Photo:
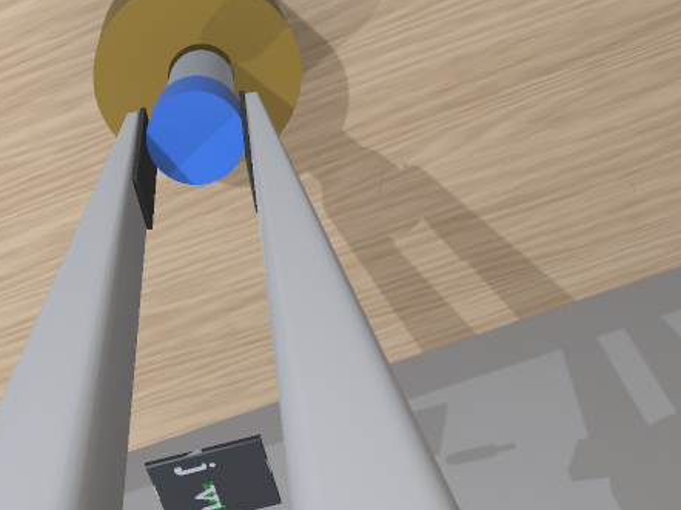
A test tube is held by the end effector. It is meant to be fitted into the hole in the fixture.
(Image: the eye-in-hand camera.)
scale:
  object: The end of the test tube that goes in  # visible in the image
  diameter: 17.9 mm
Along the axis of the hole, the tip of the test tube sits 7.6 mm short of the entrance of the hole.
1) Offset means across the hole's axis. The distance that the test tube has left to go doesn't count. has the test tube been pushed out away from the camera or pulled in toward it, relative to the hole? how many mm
pulled in toward the camera, 1.5 mm
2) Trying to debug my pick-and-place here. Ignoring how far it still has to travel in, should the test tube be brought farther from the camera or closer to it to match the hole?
Farther
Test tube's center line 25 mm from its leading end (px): [199, 104]
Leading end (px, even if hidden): [201, 80]
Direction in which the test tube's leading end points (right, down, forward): [-0.02, -0.32, 0.95]
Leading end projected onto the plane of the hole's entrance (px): [200, 70]
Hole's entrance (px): [201, 75]
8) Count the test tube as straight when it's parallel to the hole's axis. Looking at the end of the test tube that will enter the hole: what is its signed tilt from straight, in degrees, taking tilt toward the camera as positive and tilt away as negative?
-8°
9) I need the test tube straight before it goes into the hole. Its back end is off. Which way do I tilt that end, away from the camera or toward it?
Away from the camera.
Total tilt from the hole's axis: 8 degrees
